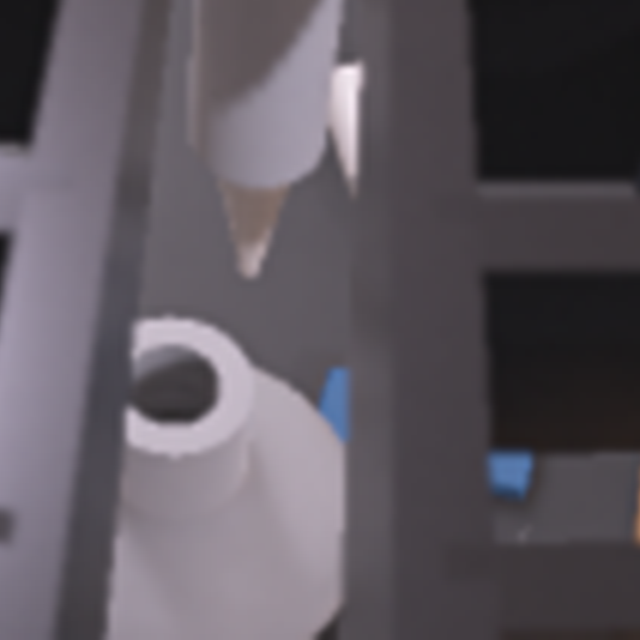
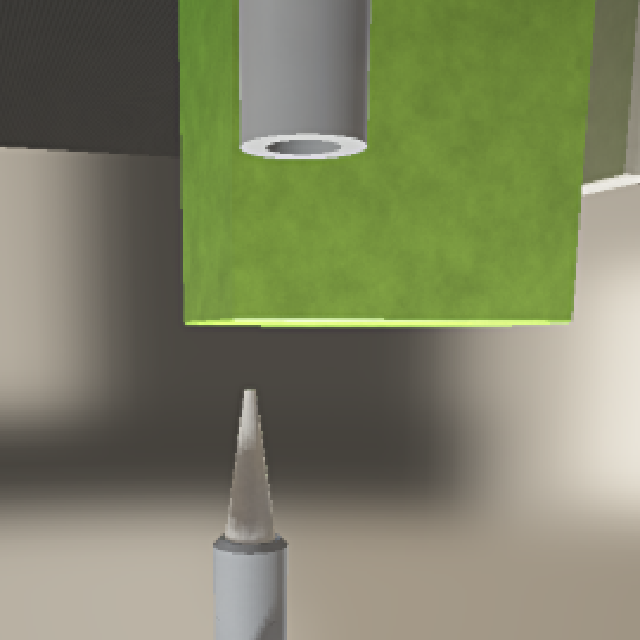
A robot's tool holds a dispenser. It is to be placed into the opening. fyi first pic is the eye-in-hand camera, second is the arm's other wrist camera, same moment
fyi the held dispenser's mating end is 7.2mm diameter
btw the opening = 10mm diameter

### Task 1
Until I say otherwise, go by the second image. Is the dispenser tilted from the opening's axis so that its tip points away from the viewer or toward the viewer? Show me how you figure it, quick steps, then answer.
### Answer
Tip at (250, 389)
30 mm back along its center line: (250, 598)
If it were straight, that would be at (250, 602)
The difference has a component of 3.5 px away from the viewer
At about 1.8 px/mm, that's 3.5 / 1.8 = 1.9 mm
Its tail end leans asin(1.9 / 30) = 4° that way, so its tip points toward the viewer
=> toward

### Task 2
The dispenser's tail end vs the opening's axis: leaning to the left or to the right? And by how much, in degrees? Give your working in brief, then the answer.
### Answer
Tip at (250, 389)
30 mm back along its center line: (250, 598)
If it were straight, that would be at (250, 602)
The difference has a component of 0.1 px to the left
At about 6.93 px/mm, that's 0.1 / 6.93 = 0.0 mm
Its tail end leans asin(0.0 / 30) = 0° that way
=> 0 deg

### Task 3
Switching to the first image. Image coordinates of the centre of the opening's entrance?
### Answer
(172, 385)

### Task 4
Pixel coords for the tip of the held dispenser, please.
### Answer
(248, 269)

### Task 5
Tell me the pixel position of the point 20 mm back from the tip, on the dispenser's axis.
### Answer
(257, 146)

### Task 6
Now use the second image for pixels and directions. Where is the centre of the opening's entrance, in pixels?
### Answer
(303, 147)

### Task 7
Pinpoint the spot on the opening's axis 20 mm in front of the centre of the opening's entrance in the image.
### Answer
(301, 307)

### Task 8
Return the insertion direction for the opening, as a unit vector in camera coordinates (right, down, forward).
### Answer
[0.00, -0.97, -0.23]

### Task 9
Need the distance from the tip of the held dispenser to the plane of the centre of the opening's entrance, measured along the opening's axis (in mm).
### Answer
30.9

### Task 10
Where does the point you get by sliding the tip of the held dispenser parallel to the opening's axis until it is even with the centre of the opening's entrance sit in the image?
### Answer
(250, 146)

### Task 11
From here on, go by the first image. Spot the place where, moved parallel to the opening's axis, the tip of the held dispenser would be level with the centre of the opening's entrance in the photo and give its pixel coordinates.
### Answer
(240, 397)

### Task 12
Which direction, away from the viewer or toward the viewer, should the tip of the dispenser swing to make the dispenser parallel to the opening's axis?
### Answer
away
